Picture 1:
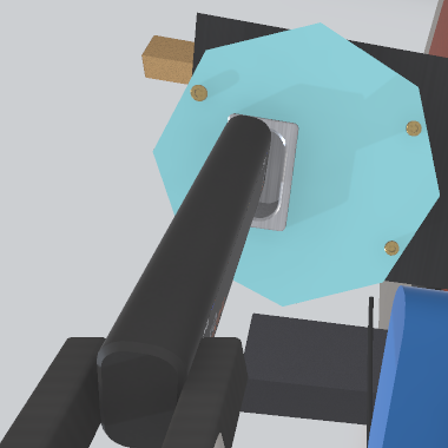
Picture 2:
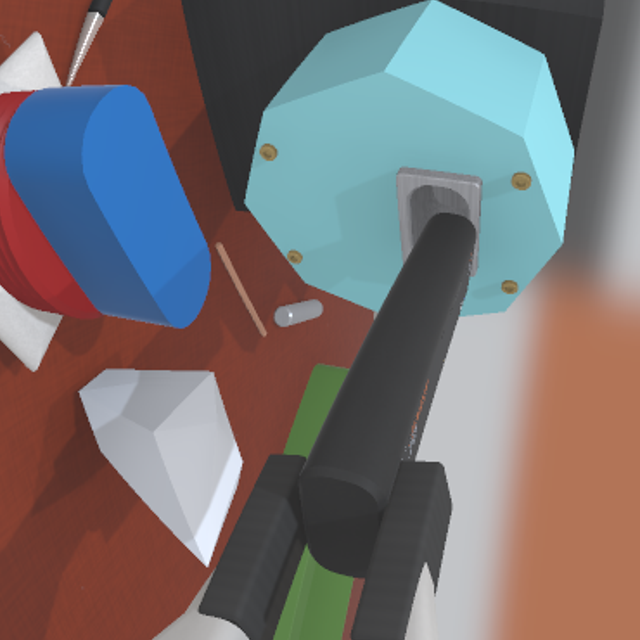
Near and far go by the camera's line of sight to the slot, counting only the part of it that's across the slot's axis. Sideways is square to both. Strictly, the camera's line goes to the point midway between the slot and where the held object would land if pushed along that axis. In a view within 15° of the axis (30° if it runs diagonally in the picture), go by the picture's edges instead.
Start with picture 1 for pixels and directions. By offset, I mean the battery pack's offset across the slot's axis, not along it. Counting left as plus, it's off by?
2.6 mm
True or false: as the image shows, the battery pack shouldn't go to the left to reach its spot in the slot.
True
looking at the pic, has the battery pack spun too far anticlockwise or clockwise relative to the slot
clockwise
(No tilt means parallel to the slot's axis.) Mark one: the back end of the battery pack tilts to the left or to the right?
left
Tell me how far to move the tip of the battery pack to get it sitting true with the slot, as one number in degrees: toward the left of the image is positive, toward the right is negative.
3°
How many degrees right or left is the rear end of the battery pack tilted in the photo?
3° left.
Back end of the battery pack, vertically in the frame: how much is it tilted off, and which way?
19°, down
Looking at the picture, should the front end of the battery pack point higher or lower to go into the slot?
lower
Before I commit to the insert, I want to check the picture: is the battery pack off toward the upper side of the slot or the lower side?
It's off toward the upper side in the picture.
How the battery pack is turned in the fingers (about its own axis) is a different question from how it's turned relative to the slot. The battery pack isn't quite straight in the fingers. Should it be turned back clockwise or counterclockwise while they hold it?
It should be turned back counterclockwise, 14 degrees.
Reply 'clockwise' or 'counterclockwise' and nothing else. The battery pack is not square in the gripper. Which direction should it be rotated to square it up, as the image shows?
counterclockwise
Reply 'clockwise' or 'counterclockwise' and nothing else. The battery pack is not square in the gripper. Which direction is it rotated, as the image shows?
clockwise
